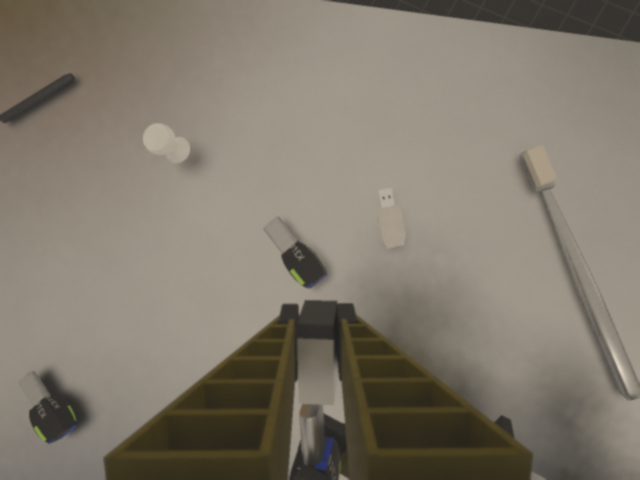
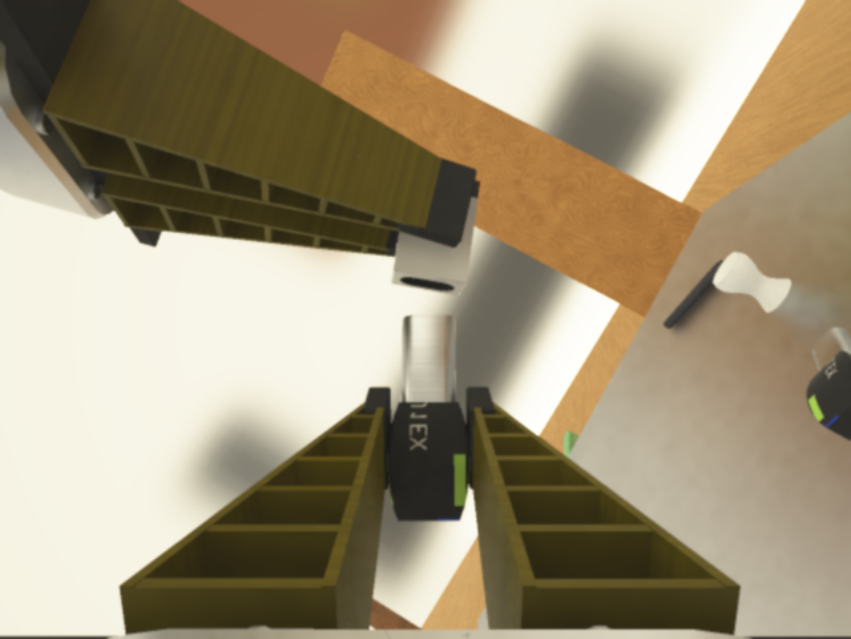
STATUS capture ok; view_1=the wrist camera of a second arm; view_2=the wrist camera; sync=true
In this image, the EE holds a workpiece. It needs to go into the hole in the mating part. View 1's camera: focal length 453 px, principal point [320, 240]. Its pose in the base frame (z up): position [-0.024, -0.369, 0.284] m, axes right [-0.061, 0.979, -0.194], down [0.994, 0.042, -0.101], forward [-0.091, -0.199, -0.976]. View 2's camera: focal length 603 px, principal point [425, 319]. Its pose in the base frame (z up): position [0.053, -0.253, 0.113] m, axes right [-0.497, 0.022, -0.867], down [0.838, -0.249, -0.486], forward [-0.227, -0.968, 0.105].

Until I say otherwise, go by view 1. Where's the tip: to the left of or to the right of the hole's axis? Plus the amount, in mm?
Left, 2.9 mm

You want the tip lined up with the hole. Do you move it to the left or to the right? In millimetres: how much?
Right, 2.9 mm

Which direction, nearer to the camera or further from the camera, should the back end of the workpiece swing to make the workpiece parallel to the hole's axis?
Nearer

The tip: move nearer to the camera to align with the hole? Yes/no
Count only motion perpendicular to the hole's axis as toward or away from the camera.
Yes

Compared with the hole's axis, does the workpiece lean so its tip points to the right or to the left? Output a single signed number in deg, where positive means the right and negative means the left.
-2

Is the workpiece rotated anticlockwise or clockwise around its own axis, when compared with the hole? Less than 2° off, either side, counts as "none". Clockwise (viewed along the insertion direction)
Anticlockwise

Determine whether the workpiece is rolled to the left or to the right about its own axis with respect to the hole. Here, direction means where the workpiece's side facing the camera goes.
Left
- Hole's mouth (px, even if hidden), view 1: [319, 388]
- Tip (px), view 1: [310, 404]
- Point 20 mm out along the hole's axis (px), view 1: [320, 439]
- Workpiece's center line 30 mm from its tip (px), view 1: [315, 466]
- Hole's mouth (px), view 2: [427, 284]
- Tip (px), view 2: [428, 317]
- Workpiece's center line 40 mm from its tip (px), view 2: [428, 482]
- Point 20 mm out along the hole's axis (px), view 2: [415, 362]
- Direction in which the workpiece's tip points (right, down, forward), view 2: [0.00, -0.97, 0.25]
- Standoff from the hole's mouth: 7.7 mm
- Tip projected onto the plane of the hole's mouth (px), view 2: [432, 289]
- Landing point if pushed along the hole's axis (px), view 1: [310, 384]

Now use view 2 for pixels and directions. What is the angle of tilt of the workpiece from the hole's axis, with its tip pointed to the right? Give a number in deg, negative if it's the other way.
-8
